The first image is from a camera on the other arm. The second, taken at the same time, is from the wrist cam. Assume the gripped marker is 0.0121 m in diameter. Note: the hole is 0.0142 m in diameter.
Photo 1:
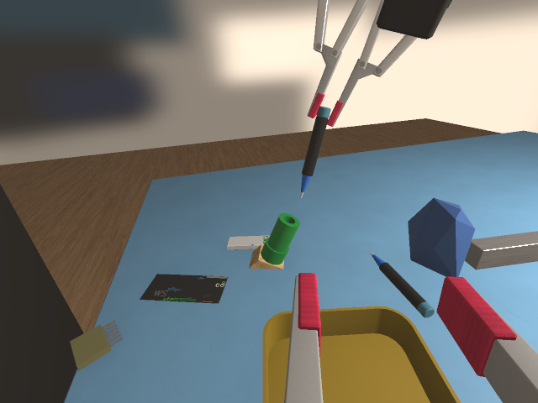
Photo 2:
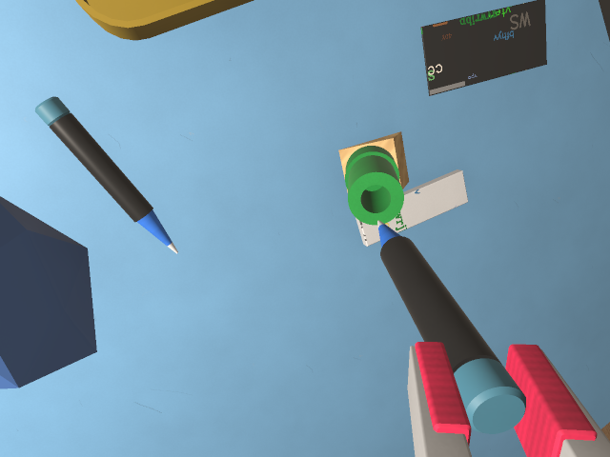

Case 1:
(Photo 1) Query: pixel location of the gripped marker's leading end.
(300, 197)
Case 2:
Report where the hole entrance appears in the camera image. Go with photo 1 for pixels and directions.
(289, 219)
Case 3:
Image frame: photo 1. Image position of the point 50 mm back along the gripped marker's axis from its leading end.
(312, 153)
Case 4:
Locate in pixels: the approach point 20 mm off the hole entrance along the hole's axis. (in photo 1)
(296, 205)
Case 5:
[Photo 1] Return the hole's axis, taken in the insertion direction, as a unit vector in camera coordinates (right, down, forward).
[-0.34, 0.82, 0.46]
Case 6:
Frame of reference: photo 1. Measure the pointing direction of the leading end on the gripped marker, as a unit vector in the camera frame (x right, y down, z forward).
[-0.19, 0.90, 0.40]
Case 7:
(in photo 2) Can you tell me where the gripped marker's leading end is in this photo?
(378, 221)
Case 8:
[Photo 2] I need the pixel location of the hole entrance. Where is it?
(375, 199)
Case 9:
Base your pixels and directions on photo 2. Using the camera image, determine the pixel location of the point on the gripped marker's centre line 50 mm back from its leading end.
(419, 287)
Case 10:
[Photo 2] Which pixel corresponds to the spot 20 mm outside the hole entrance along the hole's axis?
(378, 213)
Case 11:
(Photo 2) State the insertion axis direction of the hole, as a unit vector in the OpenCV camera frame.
[0.11, -0.37, 0.92]
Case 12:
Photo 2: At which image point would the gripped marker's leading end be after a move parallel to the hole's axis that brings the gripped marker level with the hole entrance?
(374, 198)
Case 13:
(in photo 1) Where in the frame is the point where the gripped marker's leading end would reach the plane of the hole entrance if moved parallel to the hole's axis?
(289, 220)
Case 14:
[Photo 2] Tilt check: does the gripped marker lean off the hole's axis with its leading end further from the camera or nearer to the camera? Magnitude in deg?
nearer, 4.2°
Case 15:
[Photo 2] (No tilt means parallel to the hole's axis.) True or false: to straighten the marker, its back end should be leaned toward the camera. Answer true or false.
true
